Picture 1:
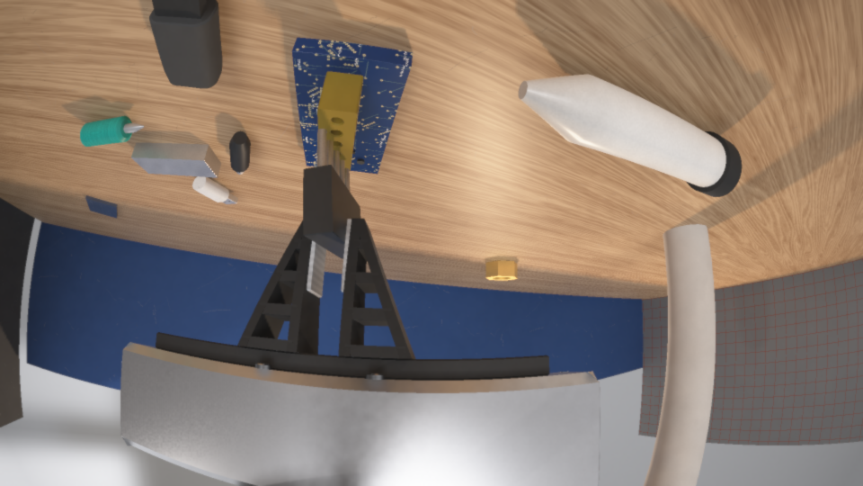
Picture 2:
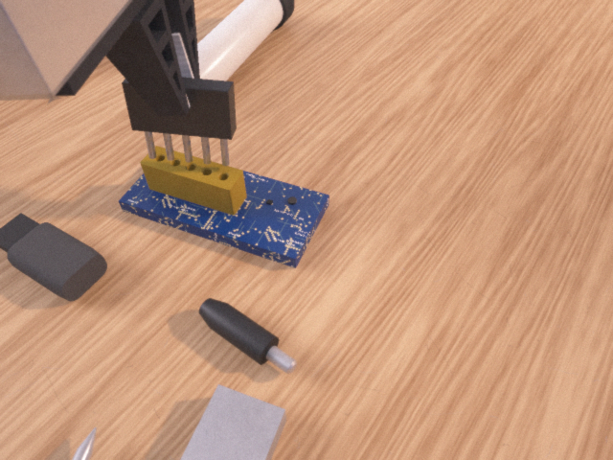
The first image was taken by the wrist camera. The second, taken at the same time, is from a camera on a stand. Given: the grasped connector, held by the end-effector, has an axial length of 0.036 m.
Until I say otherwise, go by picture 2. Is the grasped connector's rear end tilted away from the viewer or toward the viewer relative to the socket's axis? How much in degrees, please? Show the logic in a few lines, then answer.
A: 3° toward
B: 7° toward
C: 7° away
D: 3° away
Leading end at (189, 160)
20 mm back along its center line: (183, 118)
If it were straight, that would be at (179, 122)
The difference has a component of 3.6 px away from the viewer
At about 1.51 px/mm, that's 3.6 / 1.51 = 2.4 mm
Its rear end leans asin(2.4 / 20) = 7° that way, so its leading end points toward the viewer
Answer: C

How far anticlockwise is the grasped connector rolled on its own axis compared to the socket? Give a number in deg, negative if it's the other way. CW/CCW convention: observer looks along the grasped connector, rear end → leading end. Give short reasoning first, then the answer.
Across its leading end, its midline runs from (149, 156) to (229, 164)
Matched to the socket, that would run from (154, 150) to (225, 170)
So it's rolled about 16° anticlockwise
Answer: 16

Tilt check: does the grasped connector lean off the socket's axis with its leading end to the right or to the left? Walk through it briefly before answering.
Leading end at (189, 160)
20 mm back along its center line: (183, 118)
If it were straight, that would be at (179, 122)
The difference has a component of 4.8 px to the right
At about 2.54 px/mm, that's 4.8 / 2.54 = 1.9 mm
Its rear end leans asin(1.9 / 20) = 5° that way, so its leading end points to the left
Answer: left

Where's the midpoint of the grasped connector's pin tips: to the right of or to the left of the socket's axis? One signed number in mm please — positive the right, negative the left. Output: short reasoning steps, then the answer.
Leading end at (189, 160), socket at (191, 166)
Gap along the axis ≈ 3.5 mm
Pushed straight in, it lands at (190, 166)
Its miss has a component of 0.1 px to the left
Scale that way ≈ 2.34 px/mm
Offset = 0.1 / 2.34 = 0.0 mm
Answer: 0.0
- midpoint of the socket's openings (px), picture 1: (335, 144)
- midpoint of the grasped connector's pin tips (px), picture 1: (335, 152)
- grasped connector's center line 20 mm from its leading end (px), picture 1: (336, 203)
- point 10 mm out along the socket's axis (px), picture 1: (332, 168)
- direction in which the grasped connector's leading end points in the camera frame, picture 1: [-0.12, -0.97, 0.22]
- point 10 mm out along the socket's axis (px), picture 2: (186, 149)
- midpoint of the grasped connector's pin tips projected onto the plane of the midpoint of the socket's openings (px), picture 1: (336, 144)
